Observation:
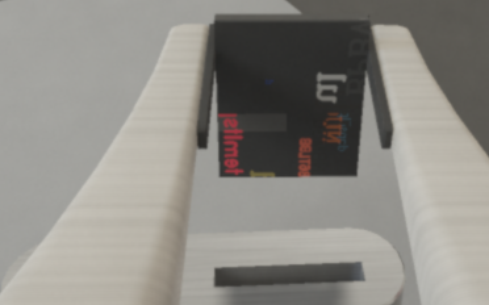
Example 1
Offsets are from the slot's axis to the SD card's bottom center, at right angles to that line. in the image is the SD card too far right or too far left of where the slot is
too far left
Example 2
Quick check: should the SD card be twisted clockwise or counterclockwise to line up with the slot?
counterclockwise
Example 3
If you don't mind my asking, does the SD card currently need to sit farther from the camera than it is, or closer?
closer
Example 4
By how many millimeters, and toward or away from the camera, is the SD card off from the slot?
9 mm away from the camera.
